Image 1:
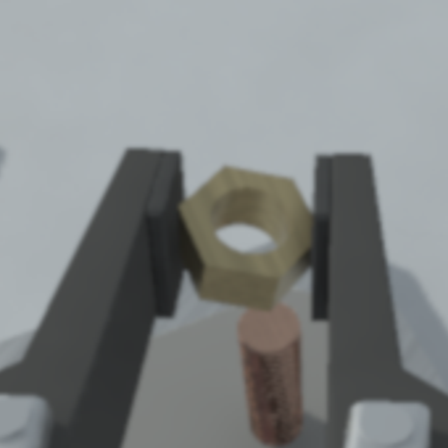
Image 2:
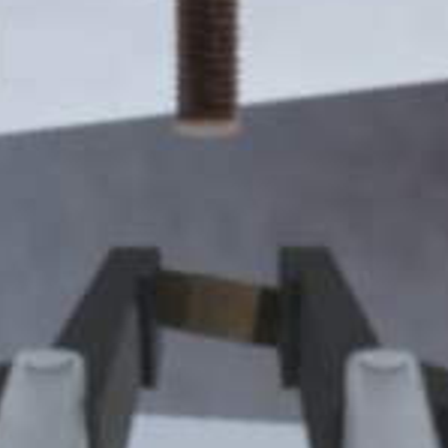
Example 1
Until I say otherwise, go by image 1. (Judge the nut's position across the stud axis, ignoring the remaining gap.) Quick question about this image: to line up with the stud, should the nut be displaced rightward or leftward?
It should be displaced rightward.
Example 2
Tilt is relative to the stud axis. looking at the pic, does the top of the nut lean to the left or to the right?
right
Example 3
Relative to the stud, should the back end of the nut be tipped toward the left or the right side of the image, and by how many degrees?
Toward the left side, 11 degrees
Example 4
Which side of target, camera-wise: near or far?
Near.
